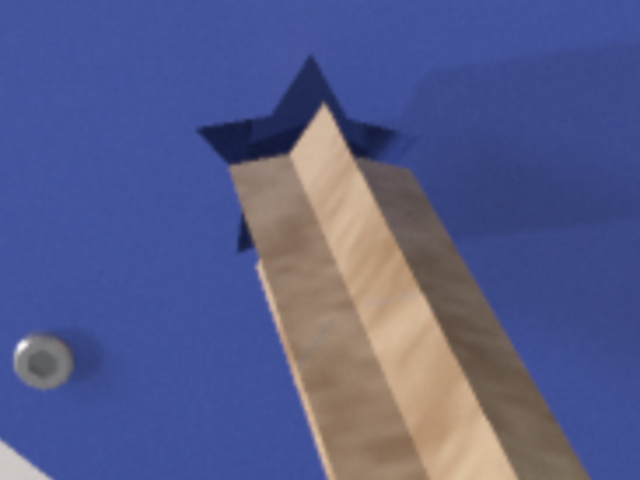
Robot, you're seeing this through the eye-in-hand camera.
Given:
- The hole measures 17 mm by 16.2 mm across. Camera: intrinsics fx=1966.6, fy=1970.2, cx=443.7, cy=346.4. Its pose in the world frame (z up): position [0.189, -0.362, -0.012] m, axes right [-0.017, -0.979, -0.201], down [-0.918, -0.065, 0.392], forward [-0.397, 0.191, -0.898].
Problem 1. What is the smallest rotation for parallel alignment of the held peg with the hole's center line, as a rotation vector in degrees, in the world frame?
[-9, 1, 0]
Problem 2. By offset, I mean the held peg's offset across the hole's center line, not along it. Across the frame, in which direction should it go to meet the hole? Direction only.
left
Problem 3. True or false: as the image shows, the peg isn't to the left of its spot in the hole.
True
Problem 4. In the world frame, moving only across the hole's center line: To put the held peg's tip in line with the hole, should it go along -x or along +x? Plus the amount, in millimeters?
1 mm +x
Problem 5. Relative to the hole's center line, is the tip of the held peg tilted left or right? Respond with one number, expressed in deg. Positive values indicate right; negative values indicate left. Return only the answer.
-9
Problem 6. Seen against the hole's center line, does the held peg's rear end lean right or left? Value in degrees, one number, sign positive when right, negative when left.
9
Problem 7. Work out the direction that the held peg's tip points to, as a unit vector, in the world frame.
[0.04, 0.40, -0.91]
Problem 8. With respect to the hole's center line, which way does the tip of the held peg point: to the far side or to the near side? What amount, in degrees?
0°
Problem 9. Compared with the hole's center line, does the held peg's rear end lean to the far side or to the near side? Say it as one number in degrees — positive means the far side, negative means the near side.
0
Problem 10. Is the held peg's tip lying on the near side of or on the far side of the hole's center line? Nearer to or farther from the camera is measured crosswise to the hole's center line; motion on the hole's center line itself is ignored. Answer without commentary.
far side
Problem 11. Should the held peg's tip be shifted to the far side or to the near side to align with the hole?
near side
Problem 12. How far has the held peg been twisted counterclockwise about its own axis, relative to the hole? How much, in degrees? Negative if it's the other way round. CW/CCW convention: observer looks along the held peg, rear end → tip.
-2
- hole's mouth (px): (307, 167)
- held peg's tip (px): (317, 194)
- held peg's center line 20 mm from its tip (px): (365, 302)
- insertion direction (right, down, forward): [-0.05, -0.41, 0.91]
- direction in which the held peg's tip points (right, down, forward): [-0.21, -0.42, 0.88]
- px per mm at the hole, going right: 13.3
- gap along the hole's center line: 4 mm
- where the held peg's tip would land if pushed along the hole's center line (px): (317, 177)
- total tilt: 9°
